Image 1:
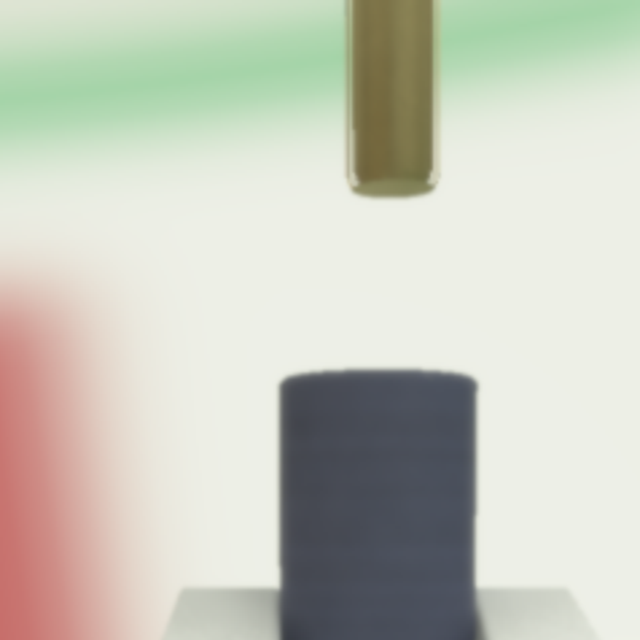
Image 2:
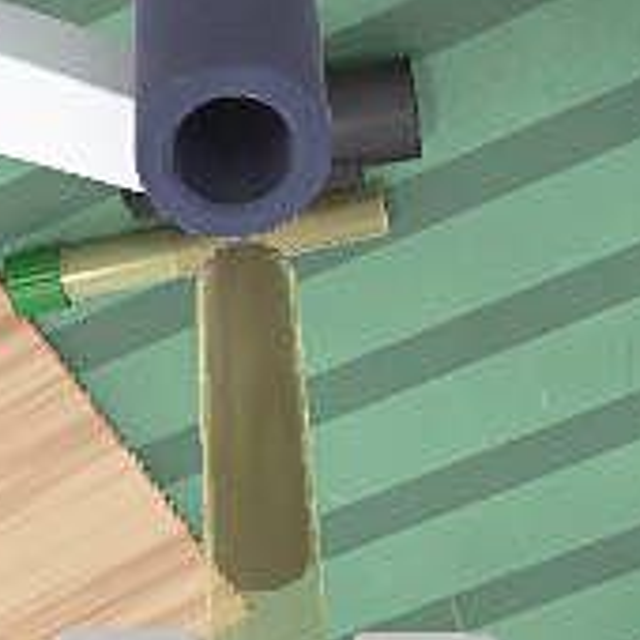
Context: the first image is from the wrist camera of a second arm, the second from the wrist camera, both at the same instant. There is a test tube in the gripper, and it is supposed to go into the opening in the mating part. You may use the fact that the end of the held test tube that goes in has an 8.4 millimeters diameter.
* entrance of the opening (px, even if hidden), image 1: (378,379)
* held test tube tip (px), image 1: (393,189)
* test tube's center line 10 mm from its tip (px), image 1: (392,73)
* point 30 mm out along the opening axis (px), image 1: (379,32)
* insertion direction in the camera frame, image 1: [0.00, 1.00, 0.09]
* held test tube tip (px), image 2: (246,277)
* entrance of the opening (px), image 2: (233,155)
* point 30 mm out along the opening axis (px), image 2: (244,359)
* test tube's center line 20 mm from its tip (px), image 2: (255,424)
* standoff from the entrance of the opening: 16.8 mm
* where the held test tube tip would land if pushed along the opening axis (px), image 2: (240,169)
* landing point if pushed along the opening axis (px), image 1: (391,380)
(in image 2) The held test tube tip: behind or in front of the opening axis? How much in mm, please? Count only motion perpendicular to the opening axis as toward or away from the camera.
behind, 1.5 mm
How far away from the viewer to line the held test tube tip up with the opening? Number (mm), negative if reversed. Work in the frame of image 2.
-1.5
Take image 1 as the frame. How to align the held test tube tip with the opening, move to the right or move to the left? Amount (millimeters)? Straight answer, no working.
left, 1.2 mm
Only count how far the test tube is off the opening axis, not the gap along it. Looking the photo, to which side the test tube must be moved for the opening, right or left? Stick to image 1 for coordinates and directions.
Left
